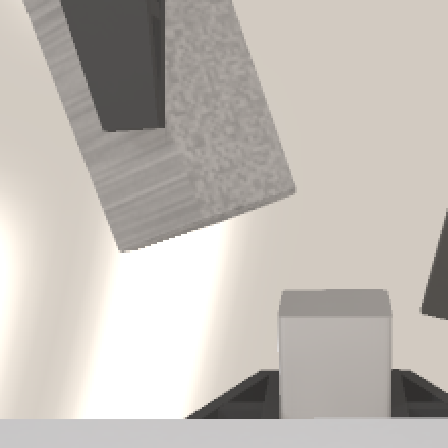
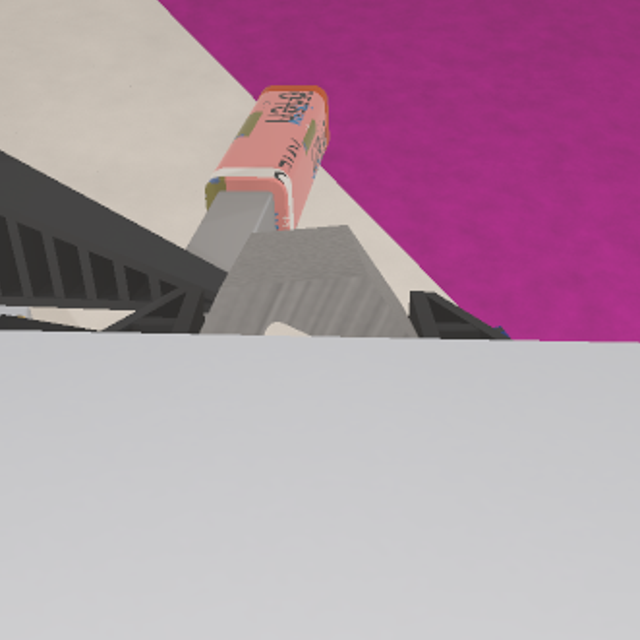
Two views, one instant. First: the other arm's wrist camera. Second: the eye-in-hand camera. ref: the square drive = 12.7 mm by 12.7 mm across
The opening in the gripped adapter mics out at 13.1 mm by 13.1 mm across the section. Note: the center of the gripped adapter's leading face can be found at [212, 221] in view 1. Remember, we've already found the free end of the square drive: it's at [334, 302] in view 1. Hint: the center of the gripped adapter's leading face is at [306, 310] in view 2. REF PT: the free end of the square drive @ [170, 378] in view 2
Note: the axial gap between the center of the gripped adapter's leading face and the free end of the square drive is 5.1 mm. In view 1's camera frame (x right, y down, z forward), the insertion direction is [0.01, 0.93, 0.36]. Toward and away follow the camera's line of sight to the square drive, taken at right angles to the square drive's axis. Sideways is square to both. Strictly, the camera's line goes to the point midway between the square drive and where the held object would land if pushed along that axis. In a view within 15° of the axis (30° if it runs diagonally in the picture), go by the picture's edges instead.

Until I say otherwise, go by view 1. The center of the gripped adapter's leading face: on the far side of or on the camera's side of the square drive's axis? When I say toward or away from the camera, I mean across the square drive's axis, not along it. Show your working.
View 1: leading end at [212, 221], square drive at [334, 302]
View 2: leading end at [306, 310], square drive at [170, 378]
Let g be the gap along the axis, d the offset away from view 1's camera, and s the offset to the right in view 1
s ≈ -15.0 mm
In view 1 it looks 11.0 mm out along the axis: 0.97 g + 0.25 d + 0.02 s = 11.0
In view 2 it looks 13.9 mm across the axis (right is positive): 0.85 d + 0.53 s = 13.9
Solving: g = 5.0 mm, d = 25.7 mm
Final answer: far side
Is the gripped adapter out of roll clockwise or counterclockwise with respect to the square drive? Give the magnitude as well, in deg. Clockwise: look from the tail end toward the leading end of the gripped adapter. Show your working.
Across its leading end, its midline runs from [141, 248] to [291, 192]
Matched to the square drive, that would run from [123, 254] to [304, 189]
So it's rolled about 26° clockwise
Final answer: clockwise, 26°
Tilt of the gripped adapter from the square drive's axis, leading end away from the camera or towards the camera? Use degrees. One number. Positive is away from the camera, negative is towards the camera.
-11
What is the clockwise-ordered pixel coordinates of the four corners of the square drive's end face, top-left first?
[282, 289], [387, 289], [393, 316], [277, 317]
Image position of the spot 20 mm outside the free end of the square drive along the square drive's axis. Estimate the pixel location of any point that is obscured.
[334, 122]
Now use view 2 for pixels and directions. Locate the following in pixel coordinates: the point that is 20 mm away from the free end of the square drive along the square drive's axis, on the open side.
[134, 452]
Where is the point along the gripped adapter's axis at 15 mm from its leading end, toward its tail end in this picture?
[306, 331]
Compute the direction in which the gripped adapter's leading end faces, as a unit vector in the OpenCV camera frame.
[0.01, -0.22, 0.98]
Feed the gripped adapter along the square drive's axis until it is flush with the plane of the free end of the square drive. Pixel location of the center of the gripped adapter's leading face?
[311, 294]
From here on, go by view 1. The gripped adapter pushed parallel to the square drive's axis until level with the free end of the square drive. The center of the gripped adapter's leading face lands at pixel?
[214, 258]
